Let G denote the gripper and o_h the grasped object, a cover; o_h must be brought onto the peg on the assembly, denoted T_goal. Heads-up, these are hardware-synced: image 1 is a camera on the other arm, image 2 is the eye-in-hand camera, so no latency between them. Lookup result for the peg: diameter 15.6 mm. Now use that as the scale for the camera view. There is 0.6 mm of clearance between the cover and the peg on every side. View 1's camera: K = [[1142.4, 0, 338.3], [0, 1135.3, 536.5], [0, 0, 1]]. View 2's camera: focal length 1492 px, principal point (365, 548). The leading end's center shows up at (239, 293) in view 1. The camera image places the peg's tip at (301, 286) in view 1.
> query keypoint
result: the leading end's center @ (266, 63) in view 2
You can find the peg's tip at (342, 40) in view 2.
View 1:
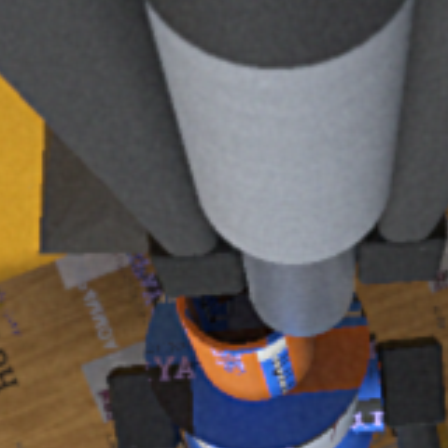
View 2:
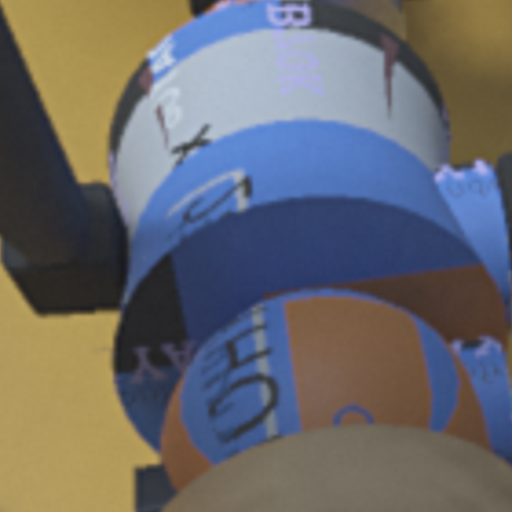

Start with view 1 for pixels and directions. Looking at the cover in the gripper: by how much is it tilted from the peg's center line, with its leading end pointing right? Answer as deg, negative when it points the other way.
-3
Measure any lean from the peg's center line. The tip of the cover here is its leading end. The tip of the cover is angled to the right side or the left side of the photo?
It is angled to the left side.
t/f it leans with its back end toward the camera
true
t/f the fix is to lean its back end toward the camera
false
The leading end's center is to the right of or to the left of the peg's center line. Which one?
Left
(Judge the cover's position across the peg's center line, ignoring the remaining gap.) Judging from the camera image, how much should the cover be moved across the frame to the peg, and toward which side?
9.4 mm toward the right
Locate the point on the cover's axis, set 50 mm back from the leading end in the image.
(276, 405)
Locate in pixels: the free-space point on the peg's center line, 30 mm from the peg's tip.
(305, 341)
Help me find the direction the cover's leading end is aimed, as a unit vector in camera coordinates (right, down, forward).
[-0.06, -0.23, -0.97]
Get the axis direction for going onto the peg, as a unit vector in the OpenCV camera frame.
[0.01, -0.11, -0.99]
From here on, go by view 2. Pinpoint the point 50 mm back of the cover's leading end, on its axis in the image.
(307, 329)
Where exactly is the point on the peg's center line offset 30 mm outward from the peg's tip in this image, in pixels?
(361, 213)
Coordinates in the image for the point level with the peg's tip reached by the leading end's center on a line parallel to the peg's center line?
(265, 50)
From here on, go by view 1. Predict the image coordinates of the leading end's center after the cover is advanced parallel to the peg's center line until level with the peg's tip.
(238, 288)
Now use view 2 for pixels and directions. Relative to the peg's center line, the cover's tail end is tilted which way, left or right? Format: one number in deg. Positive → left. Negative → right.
-3
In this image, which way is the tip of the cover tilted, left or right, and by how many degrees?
Left, 3 degrees
